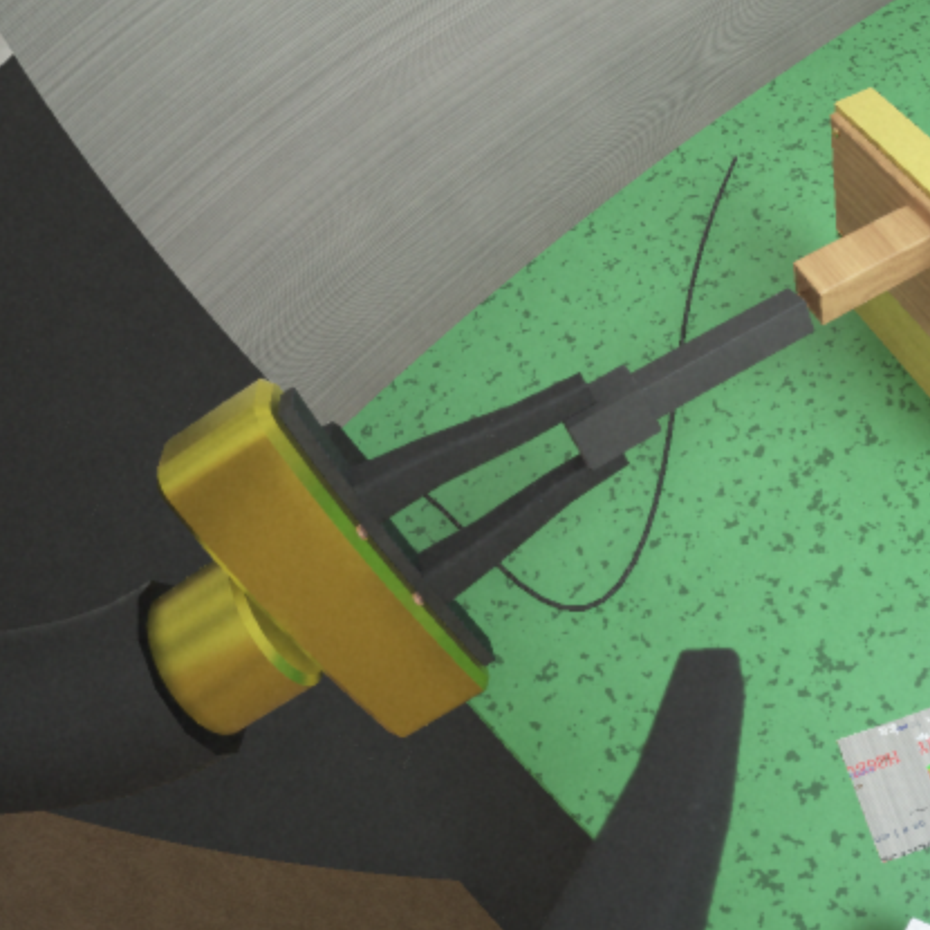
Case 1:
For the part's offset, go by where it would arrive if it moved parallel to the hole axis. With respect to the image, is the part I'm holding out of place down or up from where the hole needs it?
down
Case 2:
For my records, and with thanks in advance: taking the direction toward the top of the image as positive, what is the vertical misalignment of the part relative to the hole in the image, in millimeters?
-3.7 mm
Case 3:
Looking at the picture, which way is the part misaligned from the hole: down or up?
Down
